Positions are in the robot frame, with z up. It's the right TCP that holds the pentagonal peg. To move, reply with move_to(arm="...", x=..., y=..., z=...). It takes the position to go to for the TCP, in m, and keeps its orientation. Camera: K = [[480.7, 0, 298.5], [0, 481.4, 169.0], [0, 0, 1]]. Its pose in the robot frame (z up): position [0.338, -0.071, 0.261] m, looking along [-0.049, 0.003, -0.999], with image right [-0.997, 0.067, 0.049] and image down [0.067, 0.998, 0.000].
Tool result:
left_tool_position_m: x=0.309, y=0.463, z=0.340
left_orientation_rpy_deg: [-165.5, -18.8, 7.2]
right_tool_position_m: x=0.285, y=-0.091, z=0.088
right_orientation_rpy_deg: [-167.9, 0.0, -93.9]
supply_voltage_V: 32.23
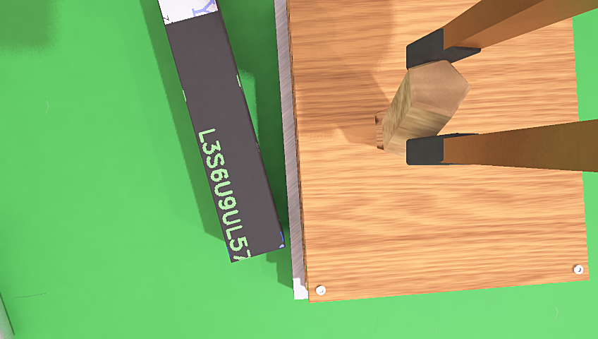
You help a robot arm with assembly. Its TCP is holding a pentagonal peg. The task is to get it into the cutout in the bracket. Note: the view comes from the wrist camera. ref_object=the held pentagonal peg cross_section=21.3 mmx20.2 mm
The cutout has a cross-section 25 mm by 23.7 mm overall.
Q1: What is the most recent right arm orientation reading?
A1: [-167.9, 0.0, -93.9]
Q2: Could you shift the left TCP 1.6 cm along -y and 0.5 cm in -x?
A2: move_to(arm="left", x=0.304, y=0.447, z=0.340)
